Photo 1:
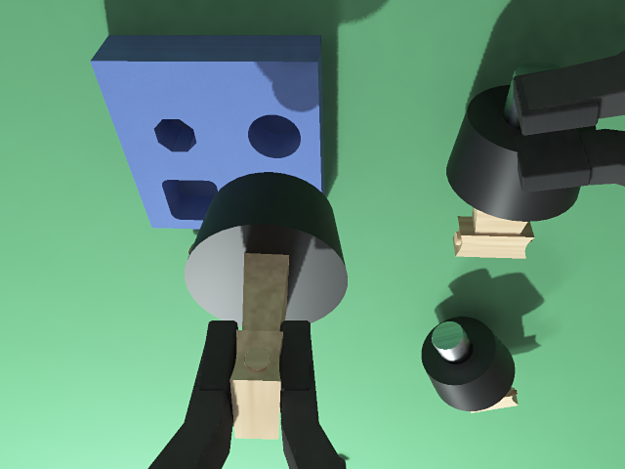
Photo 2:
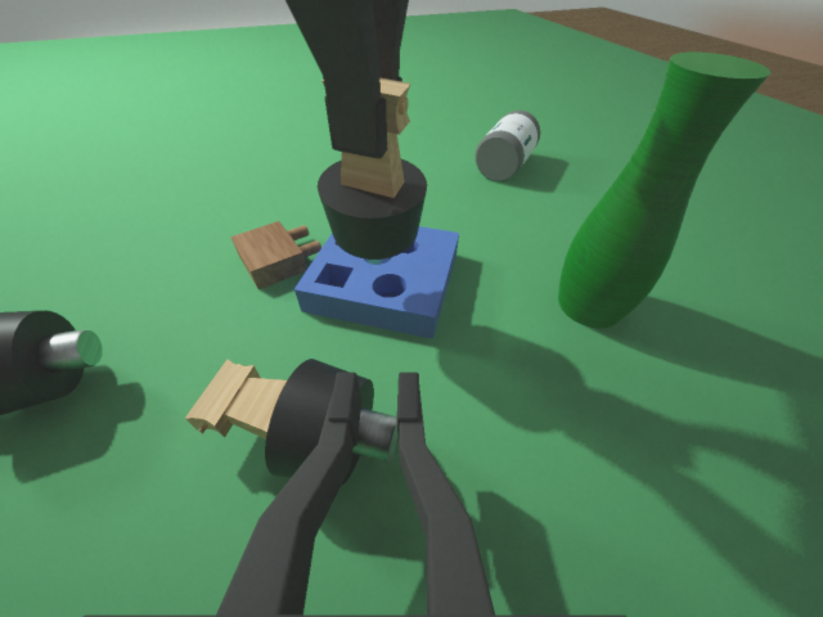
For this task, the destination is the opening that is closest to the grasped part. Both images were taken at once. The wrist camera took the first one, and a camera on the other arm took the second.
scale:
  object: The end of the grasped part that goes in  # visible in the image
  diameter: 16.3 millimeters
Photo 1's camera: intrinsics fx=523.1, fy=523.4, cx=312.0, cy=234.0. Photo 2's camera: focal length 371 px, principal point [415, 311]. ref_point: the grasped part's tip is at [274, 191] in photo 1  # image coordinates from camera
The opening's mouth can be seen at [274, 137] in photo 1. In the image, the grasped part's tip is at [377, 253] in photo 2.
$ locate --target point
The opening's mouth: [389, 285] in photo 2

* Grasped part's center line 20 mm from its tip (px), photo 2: [375, 219]
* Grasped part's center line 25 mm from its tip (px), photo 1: [269, 247]
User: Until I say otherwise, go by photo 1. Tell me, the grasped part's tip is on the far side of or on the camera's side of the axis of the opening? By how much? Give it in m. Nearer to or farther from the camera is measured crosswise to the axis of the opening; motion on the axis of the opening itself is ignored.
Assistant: 0.0040 m to the far side
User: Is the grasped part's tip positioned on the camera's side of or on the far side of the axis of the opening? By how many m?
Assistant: 0.0040 m to the far side
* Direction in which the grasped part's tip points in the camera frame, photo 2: [-0.04, 0.61, 0.79]
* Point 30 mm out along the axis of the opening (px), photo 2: [387, 239]
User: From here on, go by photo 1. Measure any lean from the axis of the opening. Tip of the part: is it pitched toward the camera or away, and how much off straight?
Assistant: Away, 3°
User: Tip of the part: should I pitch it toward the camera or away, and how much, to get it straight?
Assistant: Toward, 3°
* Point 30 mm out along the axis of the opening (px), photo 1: [262, 196]
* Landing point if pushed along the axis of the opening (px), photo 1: [281, 148]
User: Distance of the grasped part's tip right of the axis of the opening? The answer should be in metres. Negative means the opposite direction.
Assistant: 0.0032
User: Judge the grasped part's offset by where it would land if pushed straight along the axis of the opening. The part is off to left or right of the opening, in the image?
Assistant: Right
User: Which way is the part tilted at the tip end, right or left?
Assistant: Left
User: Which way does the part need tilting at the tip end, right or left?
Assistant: Right
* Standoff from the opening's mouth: 0.0224 m
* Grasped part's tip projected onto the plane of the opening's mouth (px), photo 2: [379, 286]
